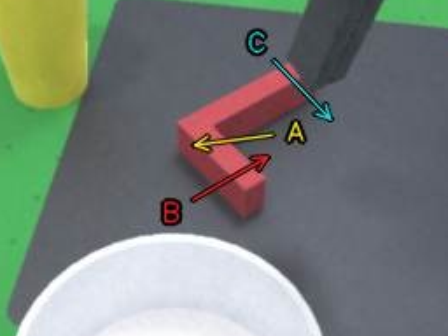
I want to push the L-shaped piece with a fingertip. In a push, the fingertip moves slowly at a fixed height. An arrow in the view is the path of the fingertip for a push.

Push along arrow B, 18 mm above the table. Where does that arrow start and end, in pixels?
From (192, 200) to (267, 157)

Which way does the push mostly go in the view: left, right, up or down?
right

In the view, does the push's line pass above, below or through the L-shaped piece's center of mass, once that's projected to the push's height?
Below it

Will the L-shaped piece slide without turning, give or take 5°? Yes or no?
No
